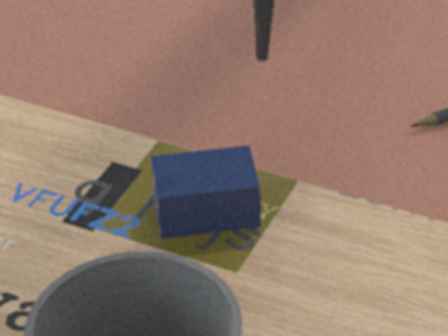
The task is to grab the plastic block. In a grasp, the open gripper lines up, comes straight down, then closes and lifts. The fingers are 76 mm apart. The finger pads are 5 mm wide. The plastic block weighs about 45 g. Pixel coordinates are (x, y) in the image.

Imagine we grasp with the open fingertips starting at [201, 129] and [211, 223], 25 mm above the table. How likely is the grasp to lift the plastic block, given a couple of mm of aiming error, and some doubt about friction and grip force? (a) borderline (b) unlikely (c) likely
c
